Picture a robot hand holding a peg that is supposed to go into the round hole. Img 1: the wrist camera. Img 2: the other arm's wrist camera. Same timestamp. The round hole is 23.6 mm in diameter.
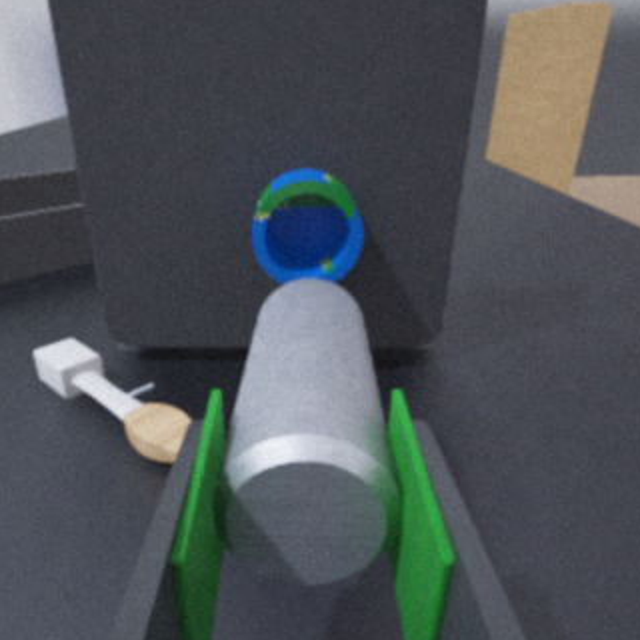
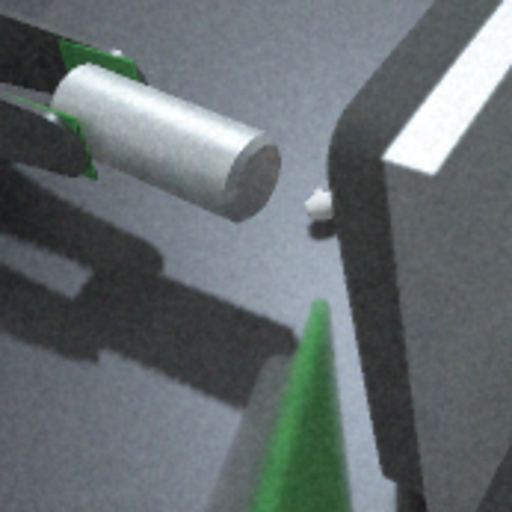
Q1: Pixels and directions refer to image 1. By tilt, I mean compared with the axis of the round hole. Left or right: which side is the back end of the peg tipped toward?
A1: Left
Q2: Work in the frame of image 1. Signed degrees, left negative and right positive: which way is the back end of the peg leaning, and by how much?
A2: -2°
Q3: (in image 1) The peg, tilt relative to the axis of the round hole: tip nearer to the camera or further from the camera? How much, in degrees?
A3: Further, 3°
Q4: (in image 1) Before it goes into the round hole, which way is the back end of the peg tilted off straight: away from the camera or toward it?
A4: The back end is tilted 3° toward the camera.
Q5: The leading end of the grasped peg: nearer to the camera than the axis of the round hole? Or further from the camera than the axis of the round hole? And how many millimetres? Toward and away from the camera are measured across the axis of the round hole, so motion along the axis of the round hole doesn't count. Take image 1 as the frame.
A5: Further, 8.7 mm
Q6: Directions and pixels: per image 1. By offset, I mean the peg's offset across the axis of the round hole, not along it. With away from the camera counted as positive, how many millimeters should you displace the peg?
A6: -8.7 mm
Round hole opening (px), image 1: (307, 237)
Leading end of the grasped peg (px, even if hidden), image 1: (310, 326)
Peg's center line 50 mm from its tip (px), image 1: (307, 466)
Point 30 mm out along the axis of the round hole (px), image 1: (310, 275)
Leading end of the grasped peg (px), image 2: (258, 181)
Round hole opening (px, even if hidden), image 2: (396, 202)
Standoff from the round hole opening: 38.3 mm
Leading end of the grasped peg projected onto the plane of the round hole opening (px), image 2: (399, 229)
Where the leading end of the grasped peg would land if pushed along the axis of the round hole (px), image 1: (306, 268)
